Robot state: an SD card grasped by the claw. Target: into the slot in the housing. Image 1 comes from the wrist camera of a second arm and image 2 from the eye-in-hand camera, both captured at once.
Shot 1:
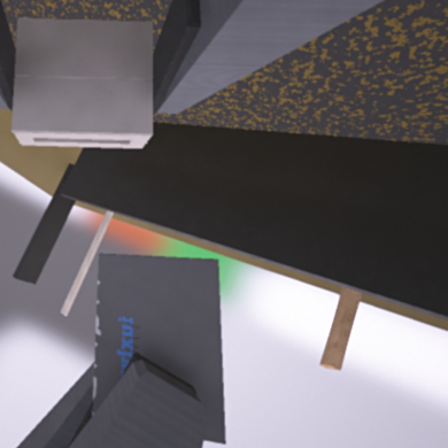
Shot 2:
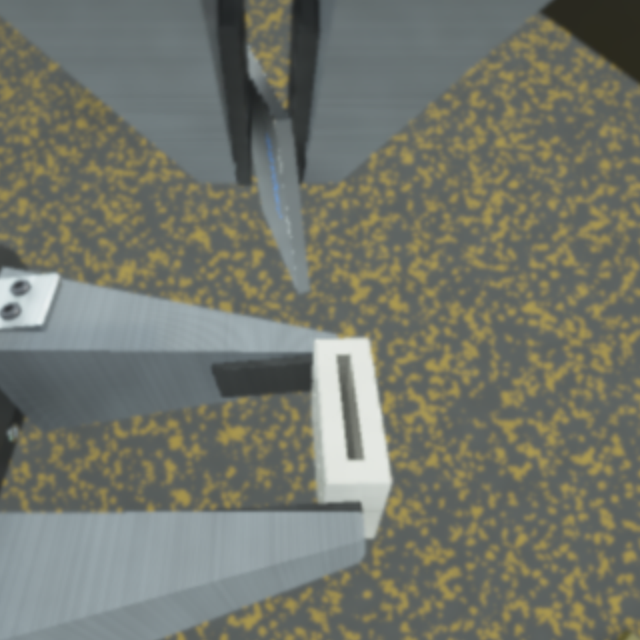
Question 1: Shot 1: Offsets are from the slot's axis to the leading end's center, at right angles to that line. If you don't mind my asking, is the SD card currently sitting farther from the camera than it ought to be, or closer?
closer

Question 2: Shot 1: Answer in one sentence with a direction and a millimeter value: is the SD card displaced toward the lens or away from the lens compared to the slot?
It is displaced 10 mm toward the lens.

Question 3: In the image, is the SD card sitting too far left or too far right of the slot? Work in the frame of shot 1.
Right

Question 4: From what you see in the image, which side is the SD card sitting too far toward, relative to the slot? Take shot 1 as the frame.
The right

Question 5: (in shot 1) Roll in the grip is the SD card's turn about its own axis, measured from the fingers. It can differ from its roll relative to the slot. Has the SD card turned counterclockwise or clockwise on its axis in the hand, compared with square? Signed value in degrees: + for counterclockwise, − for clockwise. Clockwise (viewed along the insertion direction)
15

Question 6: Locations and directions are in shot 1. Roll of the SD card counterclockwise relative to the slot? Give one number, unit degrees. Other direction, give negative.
15

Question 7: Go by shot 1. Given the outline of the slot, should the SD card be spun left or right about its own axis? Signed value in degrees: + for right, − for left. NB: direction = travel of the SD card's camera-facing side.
15

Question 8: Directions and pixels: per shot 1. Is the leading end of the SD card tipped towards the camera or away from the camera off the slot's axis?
Away

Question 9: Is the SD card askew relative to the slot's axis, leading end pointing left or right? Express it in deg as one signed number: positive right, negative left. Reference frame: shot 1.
1
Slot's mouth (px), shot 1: (82, 140)
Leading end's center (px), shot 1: (155, 256)
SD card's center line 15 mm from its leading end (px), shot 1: (155, 332)
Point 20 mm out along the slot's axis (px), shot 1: (80, 218)
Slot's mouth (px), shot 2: (349, 403)
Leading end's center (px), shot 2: (284, 248)
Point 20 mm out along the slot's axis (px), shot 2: (357, 341)
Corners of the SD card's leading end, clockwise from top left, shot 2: (262, 211), (272, 208), (310, 291), (298, 294)
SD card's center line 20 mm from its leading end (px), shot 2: (270, 153)
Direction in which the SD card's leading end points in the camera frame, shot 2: [0.12, 0.63, 0.77]
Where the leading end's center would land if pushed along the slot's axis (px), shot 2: (286, 343)
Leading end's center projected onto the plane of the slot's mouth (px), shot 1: (155, 126)
